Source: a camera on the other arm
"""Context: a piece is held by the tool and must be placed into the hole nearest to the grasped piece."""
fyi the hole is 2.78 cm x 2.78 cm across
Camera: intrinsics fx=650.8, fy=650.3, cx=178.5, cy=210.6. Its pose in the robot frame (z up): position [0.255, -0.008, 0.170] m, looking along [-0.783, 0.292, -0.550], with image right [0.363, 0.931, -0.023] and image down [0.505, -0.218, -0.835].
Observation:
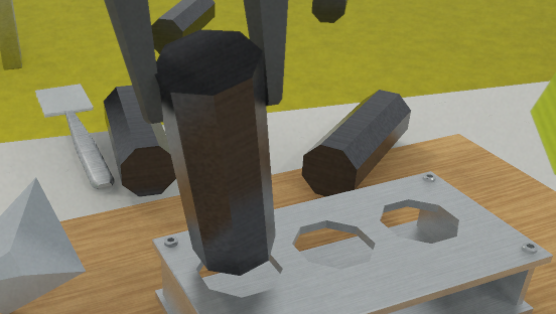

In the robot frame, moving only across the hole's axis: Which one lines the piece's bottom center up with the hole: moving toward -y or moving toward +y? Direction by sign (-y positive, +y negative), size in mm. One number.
0.4
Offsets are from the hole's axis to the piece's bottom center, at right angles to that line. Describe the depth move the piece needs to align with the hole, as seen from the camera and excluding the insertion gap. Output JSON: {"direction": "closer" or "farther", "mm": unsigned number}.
{"direction": "closer", "mm": 5.2}
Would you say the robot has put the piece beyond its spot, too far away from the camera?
Yes
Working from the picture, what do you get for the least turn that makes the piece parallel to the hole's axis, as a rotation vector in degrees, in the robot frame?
[-13, -12, 0]
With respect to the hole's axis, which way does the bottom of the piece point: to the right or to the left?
Right
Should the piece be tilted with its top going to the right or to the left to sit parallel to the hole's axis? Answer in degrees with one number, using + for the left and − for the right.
-6
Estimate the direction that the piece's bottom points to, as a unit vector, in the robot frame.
[-0.20, 0.22, -0.95]
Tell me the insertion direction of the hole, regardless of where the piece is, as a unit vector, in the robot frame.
[0.00, 0.00, -1.00]
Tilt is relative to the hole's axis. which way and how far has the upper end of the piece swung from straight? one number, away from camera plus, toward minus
-16°
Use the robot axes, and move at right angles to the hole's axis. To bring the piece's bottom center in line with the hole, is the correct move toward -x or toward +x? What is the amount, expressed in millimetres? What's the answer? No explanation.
+x, 5.6 mm
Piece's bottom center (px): (233, 242)
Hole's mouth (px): (239, 268)
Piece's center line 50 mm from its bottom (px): (217, 136)
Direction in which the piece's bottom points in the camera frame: [0.16, 0.65, 0.74]
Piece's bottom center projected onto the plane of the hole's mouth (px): (233, 259)
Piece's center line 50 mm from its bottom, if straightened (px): (237, 109)
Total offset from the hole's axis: 5.6 mm
